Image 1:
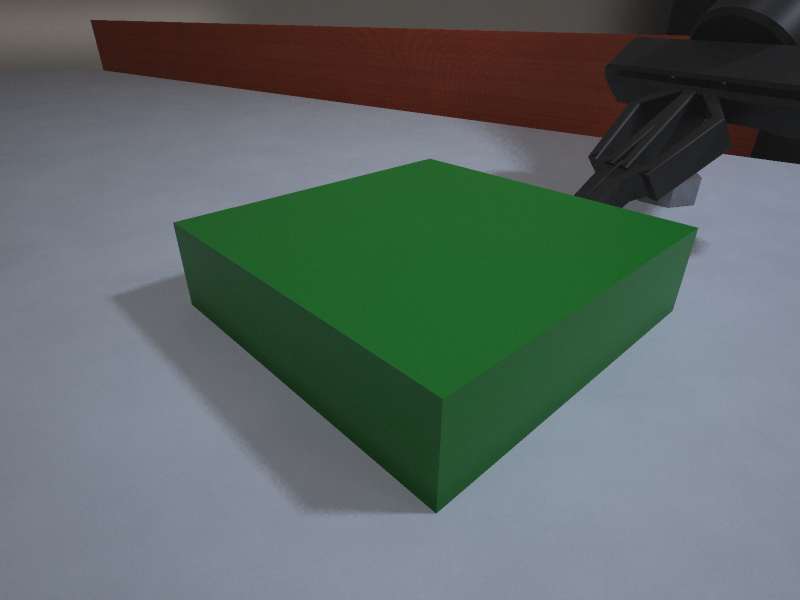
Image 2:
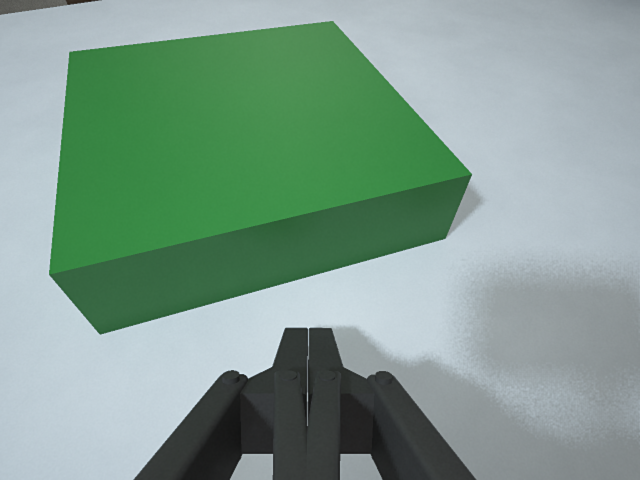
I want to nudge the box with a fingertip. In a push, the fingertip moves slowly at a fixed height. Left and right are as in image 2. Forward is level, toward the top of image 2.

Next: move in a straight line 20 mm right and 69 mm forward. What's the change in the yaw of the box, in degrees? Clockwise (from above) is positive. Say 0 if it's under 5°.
-12
